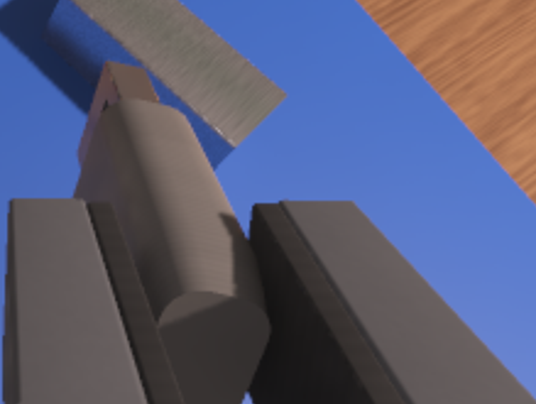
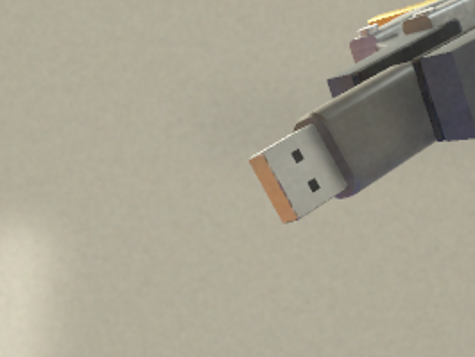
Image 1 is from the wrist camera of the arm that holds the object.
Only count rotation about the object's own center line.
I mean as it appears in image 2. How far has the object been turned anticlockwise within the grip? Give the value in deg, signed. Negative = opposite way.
13

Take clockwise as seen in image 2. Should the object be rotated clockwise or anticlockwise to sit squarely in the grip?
Clockwise

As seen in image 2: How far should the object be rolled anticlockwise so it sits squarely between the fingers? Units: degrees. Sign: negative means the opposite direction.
-13

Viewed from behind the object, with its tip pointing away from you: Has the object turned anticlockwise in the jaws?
No
